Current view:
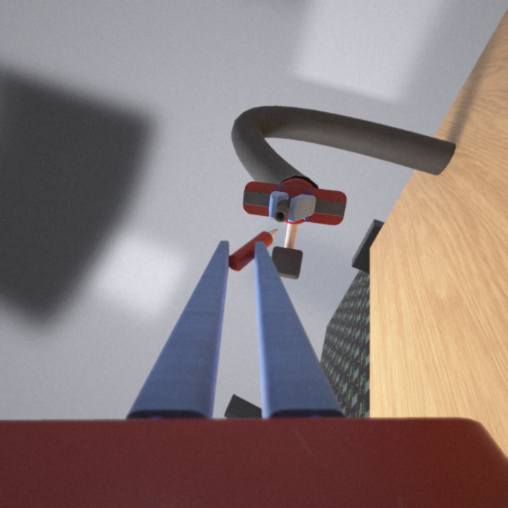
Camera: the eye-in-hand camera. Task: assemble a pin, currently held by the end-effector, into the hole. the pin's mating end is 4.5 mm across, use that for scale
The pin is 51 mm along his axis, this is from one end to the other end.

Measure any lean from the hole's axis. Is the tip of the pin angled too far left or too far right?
Too far right
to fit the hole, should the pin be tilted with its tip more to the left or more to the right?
left
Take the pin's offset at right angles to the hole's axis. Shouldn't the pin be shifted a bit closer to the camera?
Yes
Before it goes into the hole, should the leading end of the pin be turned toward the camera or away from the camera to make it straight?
away
